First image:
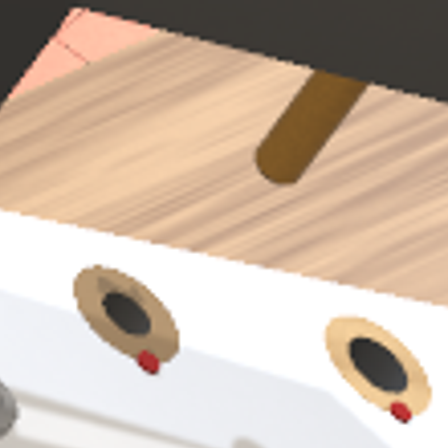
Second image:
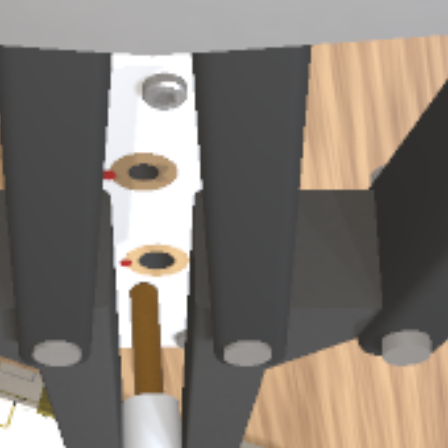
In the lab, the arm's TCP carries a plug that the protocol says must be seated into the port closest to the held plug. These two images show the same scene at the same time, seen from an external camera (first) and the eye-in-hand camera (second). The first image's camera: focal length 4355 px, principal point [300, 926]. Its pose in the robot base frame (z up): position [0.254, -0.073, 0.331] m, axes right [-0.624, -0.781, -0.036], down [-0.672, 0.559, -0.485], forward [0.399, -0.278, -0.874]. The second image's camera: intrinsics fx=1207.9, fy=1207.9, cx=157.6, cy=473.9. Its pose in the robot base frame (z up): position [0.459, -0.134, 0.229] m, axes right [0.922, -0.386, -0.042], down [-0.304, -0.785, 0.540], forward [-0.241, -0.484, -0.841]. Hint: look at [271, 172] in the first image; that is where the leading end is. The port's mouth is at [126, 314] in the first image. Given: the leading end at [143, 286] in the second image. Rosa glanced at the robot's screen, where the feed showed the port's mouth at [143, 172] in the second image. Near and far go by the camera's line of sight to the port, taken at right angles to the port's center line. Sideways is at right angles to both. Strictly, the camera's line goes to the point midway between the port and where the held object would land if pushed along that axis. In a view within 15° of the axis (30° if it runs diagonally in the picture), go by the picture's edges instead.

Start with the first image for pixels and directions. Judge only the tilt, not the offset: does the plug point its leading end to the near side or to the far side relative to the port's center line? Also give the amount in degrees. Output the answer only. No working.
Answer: 1 degree to the near side

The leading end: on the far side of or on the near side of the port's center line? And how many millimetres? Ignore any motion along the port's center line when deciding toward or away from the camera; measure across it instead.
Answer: 1.3 mm to the far side

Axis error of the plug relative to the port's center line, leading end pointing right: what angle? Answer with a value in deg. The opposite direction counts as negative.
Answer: +3
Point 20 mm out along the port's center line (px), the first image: [271, 139]
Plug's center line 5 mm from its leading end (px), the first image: [307, 124]
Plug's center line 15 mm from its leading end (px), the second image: [149, 384]
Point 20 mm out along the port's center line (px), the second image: [143, 298]
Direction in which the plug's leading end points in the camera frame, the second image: [-0.05, -0.94, 0.34]
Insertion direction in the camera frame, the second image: [0.00, -0.95, 0.32]
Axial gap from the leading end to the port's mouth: 17.2 mm
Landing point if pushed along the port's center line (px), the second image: [143, 180]
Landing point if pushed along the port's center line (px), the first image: [148, 320]
